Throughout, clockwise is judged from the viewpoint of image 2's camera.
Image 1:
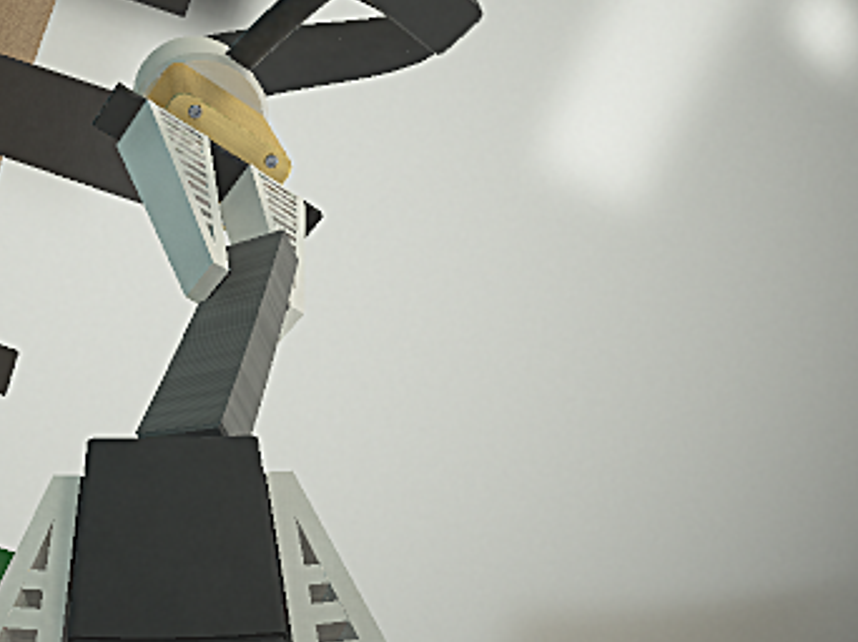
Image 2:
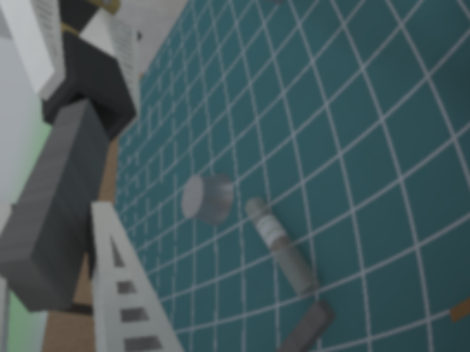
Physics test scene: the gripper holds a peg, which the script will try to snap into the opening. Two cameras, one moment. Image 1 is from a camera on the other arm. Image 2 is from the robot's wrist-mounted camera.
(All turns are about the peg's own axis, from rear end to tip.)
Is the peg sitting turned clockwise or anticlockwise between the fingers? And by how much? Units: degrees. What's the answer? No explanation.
Anticlockwise, 27°
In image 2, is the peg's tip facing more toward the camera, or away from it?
Away
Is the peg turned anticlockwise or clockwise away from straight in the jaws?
Anticlockwise
